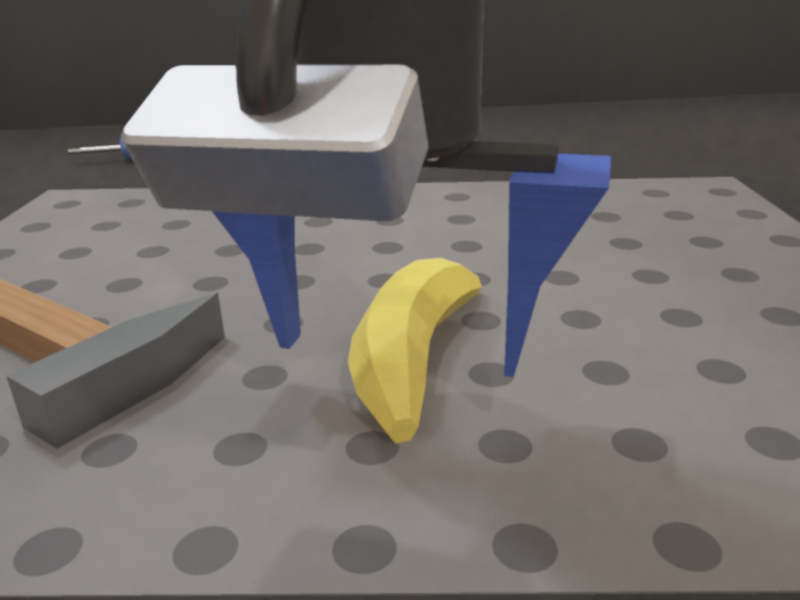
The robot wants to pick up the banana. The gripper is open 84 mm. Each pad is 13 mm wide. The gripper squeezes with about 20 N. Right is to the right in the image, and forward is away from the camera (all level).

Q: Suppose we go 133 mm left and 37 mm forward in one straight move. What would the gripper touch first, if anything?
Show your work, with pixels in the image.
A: Path of the gripper's tip: (396, 355) to (88, 318)
Height above the table: 23 mm to 23 mm
After 37 mm, a finger hits the banana at (407, 360).
Answer: The banana
